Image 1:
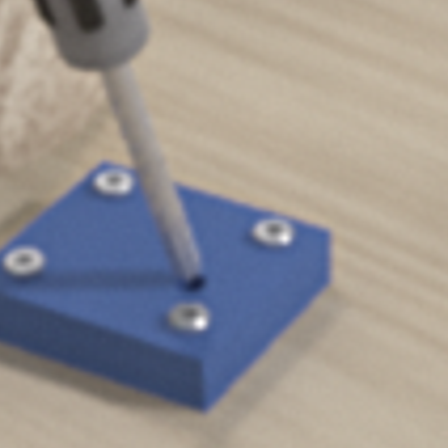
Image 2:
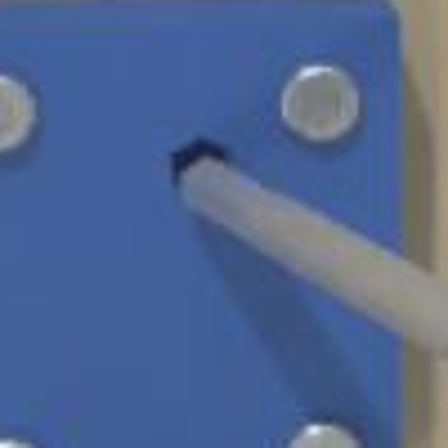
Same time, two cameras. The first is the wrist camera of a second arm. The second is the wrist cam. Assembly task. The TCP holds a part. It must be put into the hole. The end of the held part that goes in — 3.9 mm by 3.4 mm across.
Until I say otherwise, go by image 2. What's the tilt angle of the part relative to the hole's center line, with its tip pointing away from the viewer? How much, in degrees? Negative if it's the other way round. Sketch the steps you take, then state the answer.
Tip at (204, 184)
30 mm back along its center line: (419, 306)
If it were straight, that would be at (252, 324)
The difference has a component of 46.4 px away from the viewer
At about 16.41 px/mm, that's 46.4 / 16.41 = 2.8 mm
Its back end leans asin(2.8 / 30) = 5° that way, so its tip points toward the viewer
Final answer: -5
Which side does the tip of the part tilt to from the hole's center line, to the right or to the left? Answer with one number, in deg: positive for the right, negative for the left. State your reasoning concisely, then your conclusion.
Tip at (204, 184)
30 mm back along its center line: (419, 306)
If it were straight, that would be at (252, 324)
The difference has a component of 165.0 px to the right
At about 17.46 px/mm, that's 165.0 / 17.46 = 9.5 mm
Its back end leans asin(9.5 / 30) = 18° that way, so its tip points to the left
Final answer: -18
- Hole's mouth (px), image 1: (191, 282)
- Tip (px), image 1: (187, 269)
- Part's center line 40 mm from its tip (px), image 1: (112, 61)
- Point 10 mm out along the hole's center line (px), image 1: (187, 217)
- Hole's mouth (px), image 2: (202, 169)
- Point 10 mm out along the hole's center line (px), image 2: (216, 210)
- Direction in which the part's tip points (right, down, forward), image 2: [-0.53, -0.27, 0.80]
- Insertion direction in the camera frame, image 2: [-0.23, -0.30, 0.93]
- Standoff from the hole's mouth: 1.9 mm
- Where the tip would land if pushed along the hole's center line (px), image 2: (202, 176)
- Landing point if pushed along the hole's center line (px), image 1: (188, 281)
